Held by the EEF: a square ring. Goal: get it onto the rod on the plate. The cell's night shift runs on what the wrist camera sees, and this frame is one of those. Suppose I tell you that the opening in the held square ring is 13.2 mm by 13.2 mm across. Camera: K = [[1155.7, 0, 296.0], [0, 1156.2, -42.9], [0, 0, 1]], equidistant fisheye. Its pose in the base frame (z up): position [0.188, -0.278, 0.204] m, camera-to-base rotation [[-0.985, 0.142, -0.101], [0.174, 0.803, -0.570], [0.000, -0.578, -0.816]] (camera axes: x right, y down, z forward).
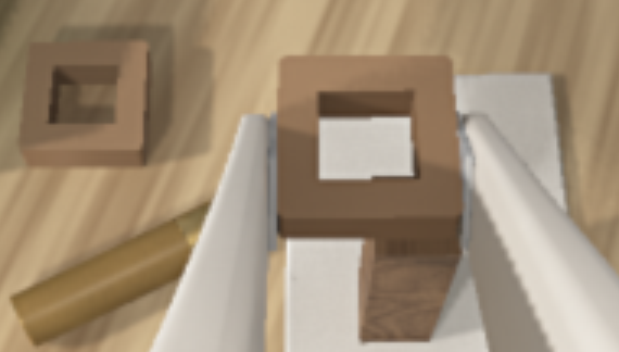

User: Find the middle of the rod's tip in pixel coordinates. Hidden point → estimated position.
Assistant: (416, 215)
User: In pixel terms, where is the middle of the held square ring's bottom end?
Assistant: (365, 160)
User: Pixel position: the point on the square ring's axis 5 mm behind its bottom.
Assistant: (366, 144)
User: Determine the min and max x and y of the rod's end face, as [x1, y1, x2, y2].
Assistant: [372, 175, 462, 256]
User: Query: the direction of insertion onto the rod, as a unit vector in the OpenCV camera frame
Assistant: [0.00, 0.58, 0.82]
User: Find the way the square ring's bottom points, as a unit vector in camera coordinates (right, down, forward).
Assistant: [0.00, 0.58, 0.82]
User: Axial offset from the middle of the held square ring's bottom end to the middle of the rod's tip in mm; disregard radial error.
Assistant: 10.6 mm
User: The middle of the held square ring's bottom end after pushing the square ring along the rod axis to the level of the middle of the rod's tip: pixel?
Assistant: (361, 190)
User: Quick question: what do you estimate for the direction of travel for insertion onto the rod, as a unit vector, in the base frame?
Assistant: [0.00, 0.00, -1.00]
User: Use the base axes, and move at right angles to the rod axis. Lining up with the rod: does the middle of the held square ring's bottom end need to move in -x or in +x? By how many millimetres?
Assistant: -x, 7.2 mm
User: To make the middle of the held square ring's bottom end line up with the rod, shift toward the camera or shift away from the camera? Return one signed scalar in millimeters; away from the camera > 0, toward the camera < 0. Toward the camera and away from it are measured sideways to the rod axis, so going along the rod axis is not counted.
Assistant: -2.4
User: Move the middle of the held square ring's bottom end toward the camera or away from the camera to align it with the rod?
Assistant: toward
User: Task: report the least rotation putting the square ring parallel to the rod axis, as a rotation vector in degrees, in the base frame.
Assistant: [0, 0, 0]
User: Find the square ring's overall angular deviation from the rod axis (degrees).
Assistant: 0.0 degrees
